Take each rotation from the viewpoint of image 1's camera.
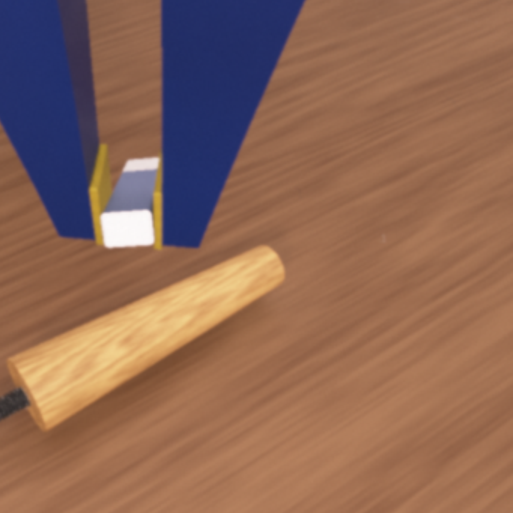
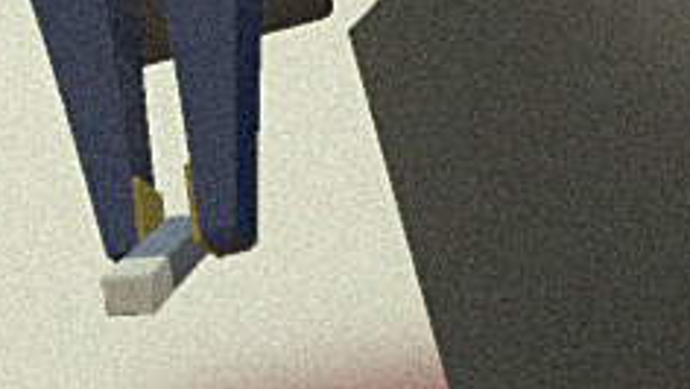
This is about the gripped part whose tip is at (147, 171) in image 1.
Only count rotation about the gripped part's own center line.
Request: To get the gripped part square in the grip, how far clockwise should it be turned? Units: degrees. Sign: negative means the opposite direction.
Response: 8.2

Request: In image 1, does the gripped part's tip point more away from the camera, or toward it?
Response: Away

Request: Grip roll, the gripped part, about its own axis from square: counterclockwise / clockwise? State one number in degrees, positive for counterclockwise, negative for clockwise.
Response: 8.2
